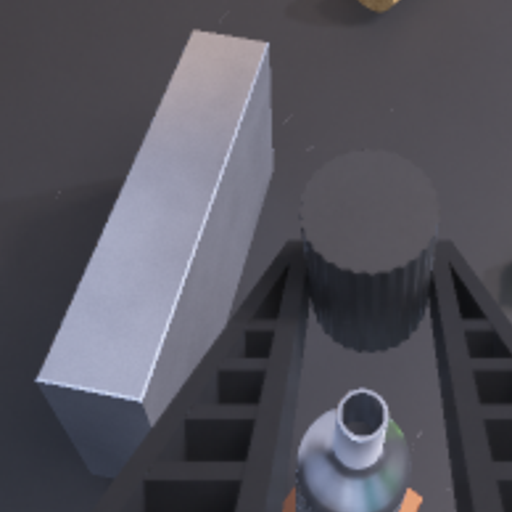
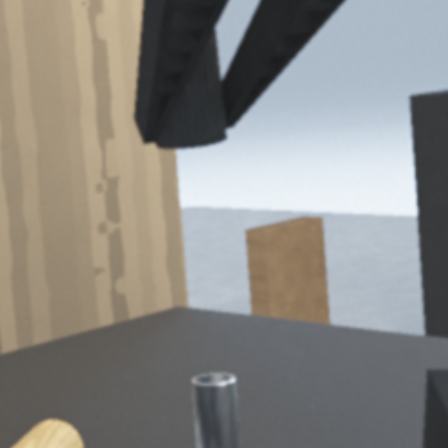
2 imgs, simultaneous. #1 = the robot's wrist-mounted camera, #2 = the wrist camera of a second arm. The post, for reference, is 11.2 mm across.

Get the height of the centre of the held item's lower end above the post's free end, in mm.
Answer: 60 mm
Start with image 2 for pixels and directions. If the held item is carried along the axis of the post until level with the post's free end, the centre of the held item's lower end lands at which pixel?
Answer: (210,384)
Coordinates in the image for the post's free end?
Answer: (213,378)
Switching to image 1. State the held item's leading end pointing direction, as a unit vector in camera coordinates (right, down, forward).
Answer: [0.00, 0.59, 0.81]
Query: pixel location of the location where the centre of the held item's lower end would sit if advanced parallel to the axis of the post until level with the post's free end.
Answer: (349,433)
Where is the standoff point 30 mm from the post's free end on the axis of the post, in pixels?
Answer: (373,354)
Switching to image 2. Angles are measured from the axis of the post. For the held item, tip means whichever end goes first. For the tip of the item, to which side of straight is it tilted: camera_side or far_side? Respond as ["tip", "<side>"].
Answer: ["tip", "far_side"]
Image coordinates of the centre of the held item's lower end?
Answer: (191,142)
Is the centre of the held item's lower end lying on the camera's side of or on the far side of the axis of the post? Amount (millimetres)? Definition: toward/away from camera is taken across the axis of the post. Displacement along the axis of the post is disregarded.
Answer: camera's side, 5 mm
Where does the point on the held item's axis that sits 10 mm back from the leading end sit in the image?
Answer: (187,102)
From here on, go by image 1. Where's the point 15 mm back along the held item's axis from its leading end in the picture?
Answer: (369,252)
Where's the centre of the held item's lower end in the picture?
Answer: (369,295)
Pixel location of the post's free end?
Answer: (362,414)
